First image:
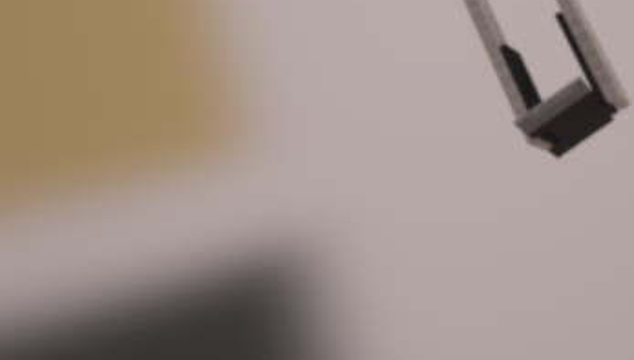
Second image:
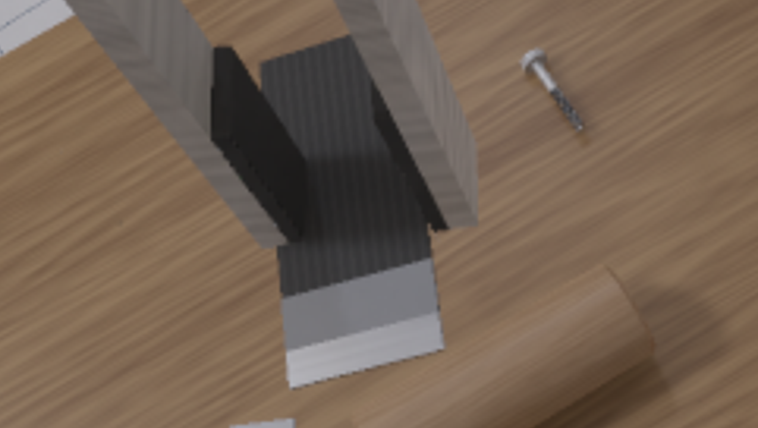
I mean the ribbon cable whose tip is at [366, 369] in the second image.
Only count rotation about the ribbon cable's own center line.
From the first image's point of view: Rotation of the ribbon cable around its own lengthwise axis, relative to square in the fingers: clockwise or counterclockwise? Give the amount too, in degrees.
Counterclockwise, 8 degrees
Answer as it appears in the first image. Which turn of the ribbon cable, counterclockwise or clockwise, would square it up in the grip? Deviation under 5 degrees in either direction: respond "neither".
Clockwise
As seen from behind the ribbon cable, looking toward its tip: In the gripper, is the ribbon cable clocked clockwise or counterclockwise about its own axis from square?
Clockwise
